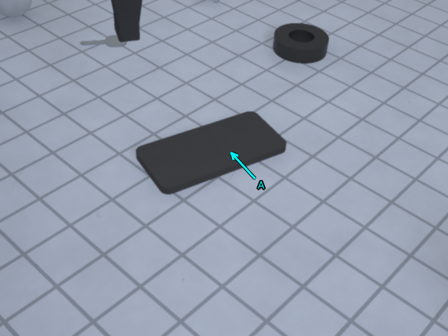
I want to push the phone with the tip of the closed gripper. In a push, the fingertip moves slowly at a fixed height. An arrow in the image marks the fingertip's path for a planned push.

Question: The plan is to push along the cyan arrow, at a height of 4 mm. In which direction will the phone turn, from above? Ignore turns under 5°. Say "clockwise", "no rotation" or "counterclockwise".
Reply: counterclockwise
